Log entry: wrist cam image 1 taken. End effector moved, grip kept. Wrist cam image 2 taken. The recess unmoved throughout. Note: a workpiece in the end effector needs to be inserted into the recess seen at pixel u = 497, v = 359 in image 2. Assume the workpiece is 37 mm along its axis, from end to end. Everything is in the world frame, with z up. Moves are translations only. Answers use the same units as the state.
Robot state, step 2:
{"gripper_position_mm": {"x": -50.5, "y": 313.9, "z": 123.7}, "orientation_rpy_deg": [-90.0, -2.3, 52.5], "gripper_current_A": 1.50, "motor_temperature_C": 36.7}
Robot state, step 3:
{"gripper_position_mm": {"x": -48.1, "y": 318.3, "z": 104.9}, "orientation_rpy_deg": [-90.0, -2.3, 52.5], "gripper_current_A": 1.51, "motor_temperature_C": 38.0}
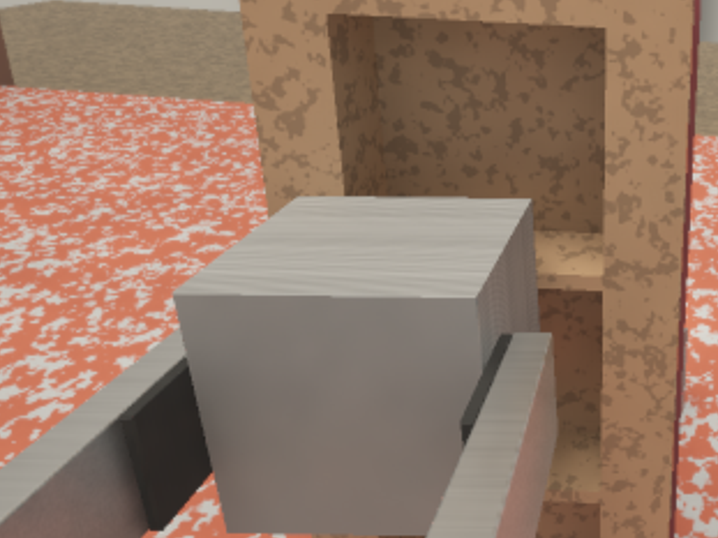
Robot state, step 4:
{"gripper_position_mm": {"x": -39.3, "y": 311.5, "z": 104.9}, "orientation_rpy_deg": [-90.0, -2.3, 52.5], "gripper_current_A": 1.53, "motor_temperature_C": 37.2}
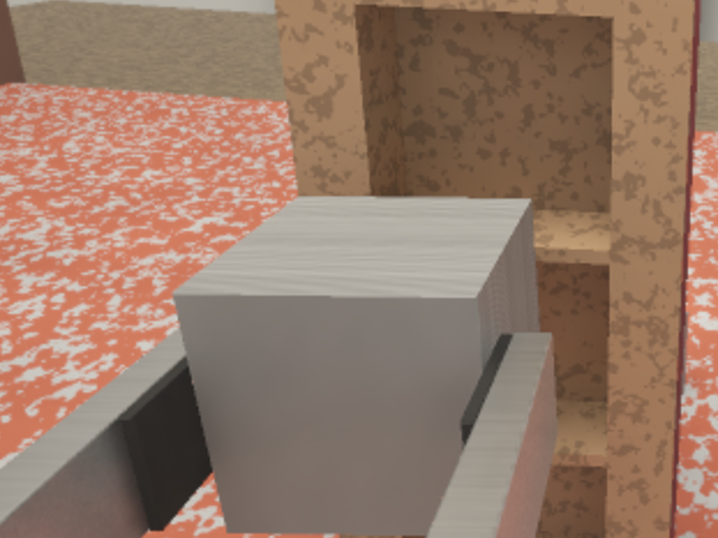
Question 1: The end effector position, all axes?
{"x": -39.3, "y": 311.5, "z": 104.9}

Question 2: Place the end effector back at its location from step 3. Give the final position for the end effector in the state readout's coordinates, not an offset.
{"x": -48.1, "y": 318.3, "z": 104.9}

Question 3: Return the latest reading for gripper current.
1.53 A
